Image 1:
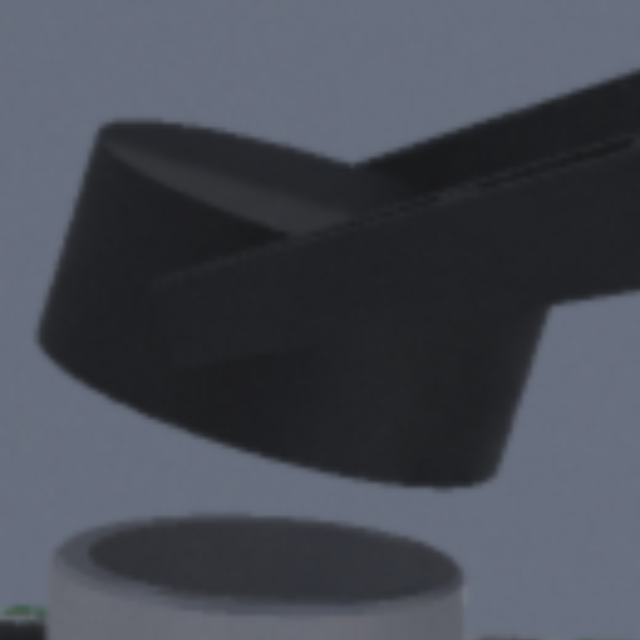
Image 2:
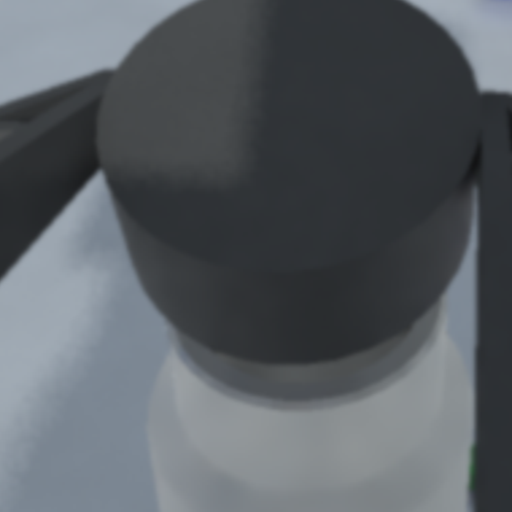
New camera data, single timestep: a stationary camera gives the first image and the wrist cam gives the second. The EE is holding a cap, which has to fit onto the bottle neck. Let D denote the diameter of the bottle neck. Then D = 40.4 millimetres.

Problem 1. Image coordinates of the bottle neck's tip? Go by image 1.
(259, 559)
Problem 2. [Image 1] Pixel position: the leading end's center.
(268, 402)
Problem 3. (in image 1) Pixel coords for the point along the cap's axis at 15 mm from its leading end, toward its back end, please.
(313, 258)
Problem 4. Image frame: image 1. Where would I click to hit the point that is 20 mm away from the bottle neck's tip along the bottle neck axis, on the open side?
(271, 359)
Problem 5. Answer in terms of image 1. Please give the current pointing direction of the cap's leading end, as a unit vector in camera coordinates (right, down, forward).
[-0.31, 0.94, 0.14]
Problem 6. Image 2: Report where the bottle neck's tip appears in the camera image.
(307, 289)
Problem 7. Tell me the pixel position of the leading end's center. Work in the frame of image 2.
(302, 205)
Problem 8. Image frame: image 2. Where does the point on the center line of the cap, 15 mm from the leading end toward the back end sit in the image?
(294, 135)
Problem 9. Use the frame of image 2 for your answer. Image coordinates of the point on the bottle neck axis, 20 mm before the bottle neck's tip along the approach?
(303, 181)
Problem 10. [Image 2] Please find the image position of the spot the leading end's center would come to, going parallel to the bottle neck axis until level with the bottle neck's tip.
(305, 289)
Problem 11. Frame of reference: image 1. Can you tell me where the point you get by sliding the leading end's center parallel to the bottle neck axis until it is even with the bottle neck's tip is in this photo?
(259, 559)
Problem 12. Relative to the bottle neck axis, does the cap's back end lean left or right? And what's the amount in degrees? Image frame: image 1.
13° right
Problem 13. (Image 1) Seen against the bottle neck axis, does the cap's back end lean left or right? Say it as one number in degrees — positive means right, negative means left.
13
